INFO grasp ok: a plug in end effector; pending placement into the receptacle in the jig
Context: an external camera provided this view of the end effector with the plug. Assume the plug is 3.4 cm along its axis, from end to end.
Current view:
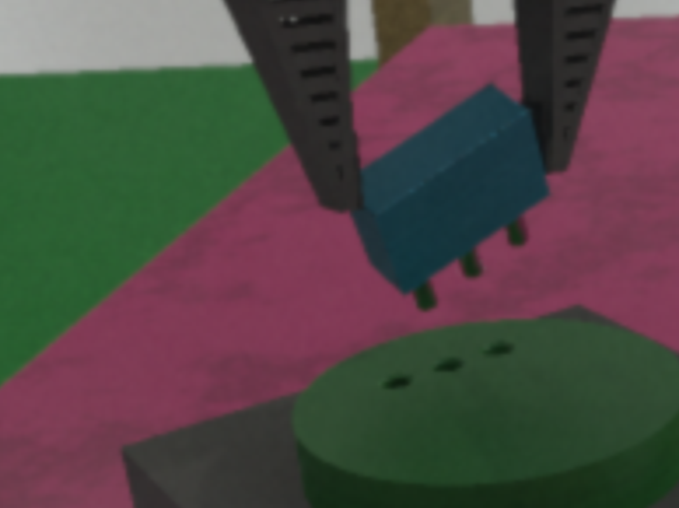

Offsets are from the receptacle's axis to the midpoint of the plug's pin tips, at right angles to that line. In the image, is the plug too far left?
No
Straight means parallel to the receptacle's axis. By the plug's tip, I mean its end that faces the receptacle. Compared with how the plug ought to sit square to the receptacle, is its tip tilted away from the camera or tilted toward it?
Away from the camera
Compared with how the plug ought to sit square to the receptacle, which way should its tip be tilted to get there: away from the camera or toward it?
Toward it
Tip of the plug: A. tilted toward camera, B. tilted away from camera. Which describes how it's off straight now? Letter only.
B
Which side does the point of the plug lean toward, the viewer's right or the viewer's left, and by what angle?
The viewer's right, 9°
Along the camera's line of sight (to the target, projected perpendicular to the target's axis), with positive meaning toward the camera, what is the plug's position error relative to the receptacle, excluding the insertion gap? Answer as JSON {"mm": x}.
{"mm": -15.1}
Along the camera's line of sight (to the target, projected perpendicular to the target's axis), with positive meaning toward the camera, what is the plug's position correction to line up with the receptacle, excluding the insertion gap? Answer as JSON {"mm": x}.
{"mm": 15.1}
